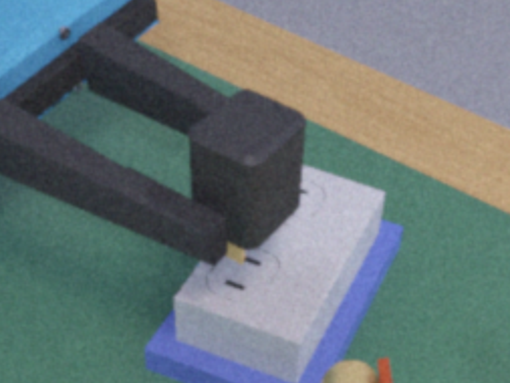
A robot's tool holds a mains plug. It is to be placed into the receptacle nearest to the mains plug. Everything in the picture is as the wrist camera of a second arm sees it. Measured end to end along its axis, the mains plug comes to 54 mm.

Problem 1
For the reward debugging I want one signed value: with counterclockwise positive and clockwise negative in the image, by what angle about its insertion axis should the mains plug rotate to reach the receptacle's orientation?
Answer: 9°
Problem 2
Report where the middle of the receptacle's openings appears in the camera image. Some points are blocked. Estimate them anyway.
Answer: (243, 272)
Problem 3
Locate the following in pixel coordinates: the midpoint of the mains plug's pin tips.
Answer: (246, 249)
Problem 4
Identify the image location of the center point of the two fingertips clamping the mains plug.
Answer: (257, 201)
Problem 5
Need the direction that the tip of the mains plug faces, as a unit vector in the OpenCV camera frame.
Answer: [-0.12, 0.71, 0.69]
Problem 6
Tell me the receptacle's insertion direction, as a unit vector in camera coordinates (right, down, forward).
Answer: [-0.12, 0.71, 0.69]
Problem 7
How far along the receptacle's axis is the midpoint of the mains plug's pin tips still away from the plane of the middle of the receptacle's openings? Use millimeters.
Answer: 11.4 mm
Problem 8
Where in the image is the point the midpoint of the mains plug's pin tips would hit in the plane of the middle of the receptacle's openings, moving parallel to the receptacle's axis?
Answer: (245, 272)
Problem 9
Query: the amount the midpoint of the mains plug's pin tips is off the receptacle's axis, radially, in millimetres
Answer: 0.9
